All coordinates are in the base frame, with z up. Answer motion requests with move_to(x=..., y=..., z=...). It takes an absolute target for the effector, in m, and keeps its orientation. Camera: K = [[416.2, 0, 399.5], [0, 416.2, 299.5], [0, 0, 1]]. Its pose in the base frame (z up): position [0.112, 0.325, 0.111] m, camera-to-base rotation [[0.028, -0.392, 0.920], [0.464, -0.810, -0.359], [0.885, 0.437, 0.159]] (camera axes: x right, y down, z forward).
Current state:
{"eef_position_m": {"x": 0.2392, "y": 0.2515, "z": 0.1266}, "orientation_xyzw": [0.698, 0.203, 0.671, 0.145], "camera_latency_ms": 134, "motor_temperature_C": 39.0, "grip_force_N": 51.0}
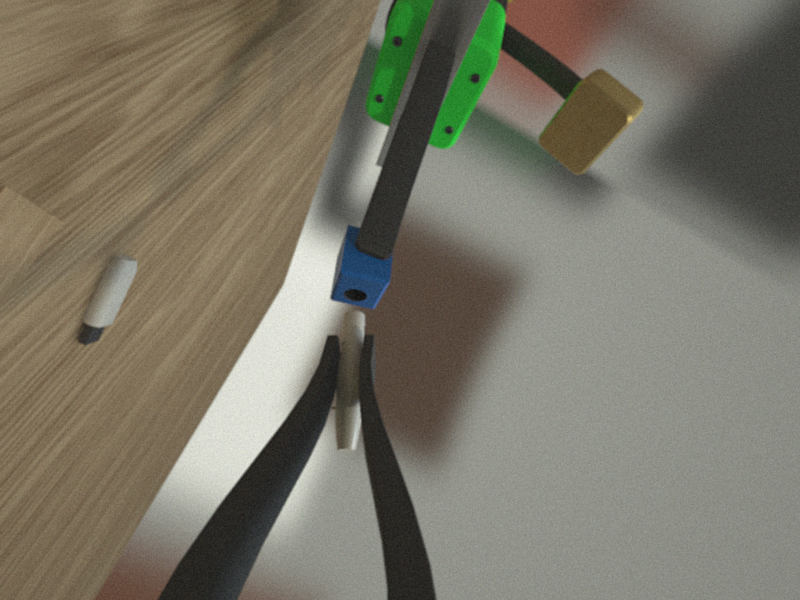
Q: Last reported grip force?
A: 51.0 N

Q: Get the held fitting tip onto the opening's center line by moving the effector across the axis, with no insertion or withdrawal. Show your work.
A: Now at {"x": 0.2392, "y": 0.2515, "z": 0.1266}
Move by {"x": 0.0009, "y": -0.0014, "z": -0.0002}
x: 0.2392 + 0.0009 = 0.2401
y: 0.2515 - 0.0014 = 0.2501
z: 0.1266 - 0.0002 = 0.1264
Answer: move_to(x=0.2401, y=0.2501, z=0.1264)

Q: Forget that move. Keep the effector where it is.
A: move_to(x=0.2392, y=0.2515, z=0.1266)
